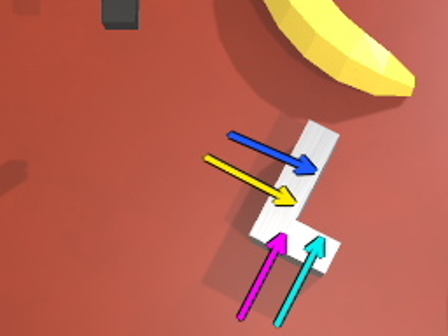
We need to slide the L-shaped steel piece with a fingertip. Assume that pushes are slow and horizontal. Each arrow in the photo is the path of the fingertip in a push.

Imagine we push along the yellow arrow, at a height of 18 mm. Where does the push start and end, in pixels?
From [206, 157] to [291, 201]

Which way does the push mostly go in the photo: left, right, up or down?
right

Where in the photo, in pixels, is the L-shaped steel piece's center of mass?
[297, 206]

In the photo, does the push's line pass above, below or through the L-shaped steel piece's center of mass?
Through it

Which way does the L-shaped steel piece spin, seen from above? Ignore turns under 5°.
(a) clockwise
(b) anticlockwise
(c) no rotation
c
